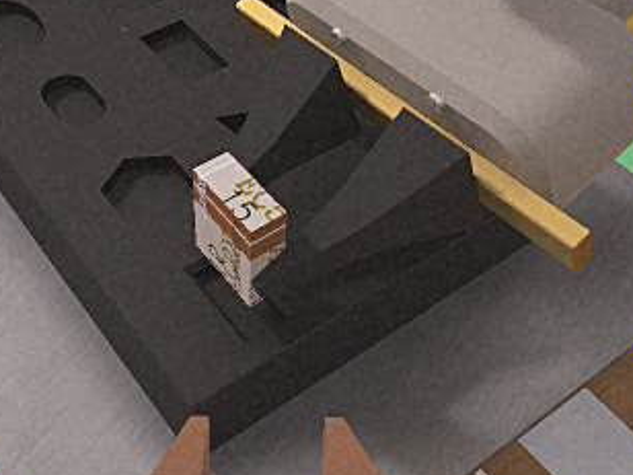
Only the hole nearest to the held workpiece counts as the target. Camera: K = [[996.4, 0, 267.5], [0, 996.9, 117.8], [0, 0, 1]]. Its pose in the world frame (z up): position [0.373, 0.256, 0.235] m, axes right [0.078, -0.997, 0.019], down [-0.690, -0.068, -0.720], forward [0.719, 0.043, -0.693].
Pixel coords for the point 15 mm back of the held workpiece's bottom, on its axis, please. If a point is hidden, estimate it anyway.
[238, 226]
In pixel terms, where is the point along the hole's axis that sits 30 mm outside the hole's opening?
[238, 212]
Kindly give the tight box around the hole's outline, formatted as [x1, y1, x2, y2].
[193, 249, 286, 335]
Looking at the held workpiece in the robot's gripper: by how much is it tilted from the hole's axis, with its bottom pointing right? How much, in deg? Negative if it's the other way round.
0
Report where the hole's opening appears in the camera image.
[238, 291]
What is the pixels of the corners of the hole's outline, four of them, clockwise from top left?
[193, 269], [229, 249], [286, 312], [248, 335]
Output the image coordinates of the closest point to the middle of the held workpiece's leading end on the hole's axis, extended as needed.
[238, 263]
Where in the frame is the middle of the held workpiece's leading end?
[239, 266]
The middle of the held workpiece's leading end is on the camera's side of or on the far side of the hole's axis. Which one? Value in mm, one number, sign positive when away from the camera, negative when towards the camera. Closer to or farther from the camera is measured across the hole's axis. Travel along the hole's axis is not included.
-0.7
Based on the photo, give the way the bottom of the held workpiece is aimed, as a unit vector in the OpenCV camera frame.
[-0.02, 0.72, 0.70]
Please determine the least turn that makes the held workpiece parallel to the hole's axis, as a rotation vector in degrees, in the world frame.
[0, 0, 0]
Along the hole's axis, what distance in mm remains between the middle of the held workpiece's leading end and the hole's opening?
11.0 mm
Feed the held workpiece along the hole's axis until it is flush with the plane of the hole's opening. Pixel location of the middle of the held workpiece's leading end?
[239, 293]
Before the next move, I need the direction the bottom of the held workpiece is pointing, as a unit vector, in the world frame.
[0.00, 0.00, -1.00]
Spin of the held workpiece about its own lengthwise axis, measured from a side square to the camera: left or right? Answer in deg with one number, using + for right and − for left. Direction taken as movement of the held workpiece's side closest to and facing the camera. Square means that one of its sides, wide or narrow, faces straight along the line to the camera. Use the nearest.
35
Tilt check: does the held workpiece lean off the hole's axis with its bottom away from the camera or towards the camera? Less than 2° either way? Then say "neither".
neither
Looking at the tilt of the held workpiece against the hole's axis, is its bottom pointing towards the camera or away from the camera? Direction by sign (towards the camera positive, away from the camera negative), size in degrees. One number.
0
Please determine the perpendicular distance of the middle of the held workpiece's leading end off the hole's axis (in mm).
0.7
